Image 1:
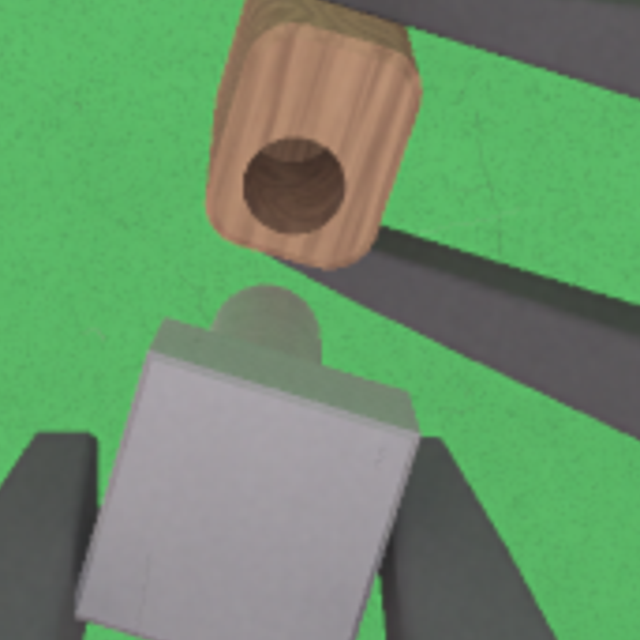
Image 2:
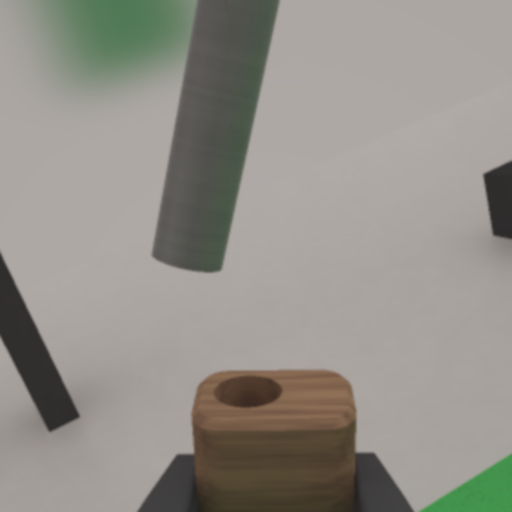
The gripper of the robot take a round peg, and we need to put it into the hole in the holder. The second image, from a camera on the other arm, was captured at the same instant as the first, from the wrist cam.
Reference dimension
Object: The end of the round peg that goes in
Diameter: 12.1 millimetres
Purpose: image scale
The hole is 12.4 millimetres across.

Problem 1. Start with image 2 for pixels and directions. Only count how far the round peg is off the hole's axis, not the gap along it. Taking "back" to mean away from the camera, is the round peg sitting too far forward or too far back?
too far back
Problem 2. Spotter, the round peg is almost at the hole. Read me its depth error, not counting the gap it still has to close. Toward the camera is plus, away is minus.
-1.6 mm
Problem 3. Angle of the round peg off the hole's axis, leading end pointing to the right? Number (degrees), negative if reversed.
-14.6
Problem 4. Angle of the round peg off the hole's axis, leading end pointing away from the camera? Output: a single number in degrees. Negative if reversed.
-3.9
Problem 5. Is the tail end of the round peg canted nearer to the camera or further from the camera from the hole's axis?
further
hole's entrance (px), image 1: (294, 186)
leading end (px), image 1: (265, 339)
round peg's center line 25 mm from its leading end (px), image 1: (260, 381)
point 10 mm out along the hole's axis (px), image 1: (295, 215)
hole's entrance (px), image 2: (248, 391)
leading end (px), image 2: (187, 261)
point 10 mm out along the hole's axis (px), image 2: (246, 340)
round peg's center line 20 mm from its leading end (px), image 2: (210, 140)
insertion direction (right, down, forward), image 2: [0.02, 0.91, 0.42]
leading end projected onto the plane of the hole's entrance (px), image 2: (196, 389)
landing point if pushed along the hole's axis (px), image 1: (266, 255)
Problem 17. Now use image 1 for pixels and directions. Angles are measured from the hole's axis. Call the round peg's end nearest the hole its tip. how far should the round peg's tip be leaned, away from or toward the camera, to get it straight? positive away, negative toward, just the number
-15.1°
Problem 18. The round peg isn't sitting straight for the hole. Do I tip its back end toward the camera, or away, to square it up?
Away
